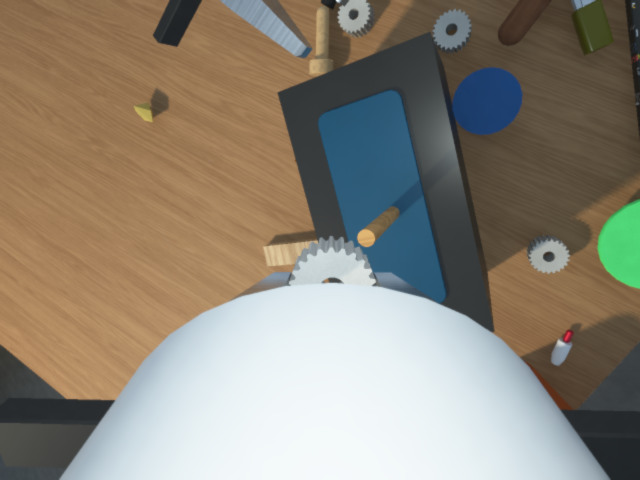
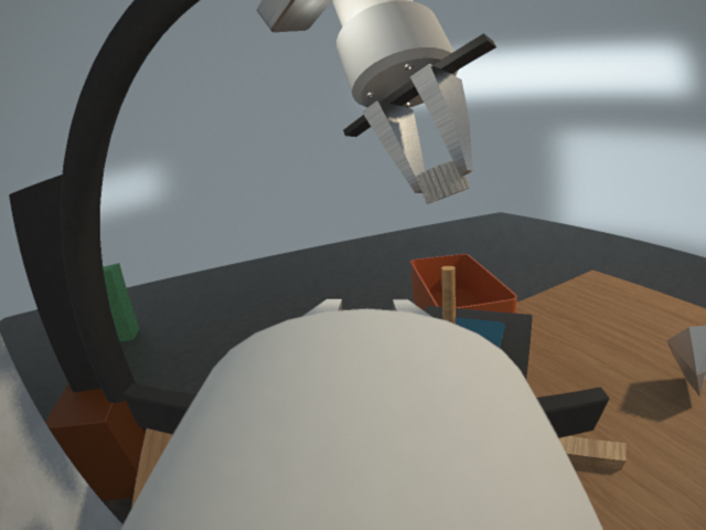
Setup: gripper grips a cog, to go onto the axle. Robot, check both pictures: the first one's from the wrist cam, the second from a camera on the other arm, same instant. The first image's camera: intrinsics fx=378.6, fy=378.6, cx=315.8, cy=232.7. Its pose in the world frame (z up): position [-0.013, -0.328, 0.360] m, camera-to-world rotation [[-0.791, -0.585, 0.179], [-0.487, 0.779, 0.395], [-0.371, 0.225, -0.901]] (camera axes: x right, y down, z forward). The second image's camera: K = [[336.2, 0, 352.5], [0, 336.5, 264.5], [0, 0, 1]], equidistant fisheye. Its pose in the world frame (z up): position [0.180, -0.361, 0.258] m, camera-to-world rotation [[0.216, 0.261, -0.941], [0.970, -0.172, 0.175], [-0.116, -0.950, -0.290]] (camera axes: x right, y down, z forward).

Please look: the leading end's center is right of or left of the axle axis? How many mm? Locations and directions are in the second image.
2 mm right
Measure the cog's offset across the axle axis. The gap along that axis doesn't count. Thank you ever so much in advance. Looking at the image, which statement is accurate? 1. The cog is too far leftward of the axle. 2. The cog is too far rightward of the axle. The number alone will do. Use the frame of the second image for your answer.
2
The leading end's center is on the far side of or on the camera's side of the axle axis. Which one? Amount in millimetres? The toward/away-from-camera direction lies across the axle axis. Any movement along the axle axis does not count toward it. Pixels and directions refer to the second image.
2 mm to the far side
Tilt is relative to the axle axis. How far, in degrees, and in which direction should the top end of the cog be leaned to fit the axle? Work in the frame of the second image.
18° to the right
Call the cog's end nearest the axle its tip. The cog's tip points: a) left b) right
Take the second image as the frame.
b
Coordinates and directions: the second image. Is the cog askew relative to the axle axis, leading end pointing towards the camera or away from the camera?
towards
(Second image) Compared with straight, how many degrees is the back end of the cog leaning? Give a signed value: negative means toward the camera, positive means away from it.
+8°
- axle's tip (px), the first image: (366, 238)
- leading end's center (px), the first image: (332, 273)
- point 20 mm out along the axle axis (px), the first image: (354, 249)
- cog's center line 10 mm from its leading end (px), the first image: (332, 282)
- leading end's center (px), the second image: (448, 196)
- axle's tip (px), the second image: (448, 267)
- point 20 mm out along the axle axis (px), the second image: (447, 237)
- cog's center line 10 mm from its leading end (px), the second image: (442, 180)
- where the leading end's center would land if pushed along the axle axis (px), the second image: (451, 266)
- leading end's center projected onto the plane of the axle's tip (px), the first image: (363, 243)
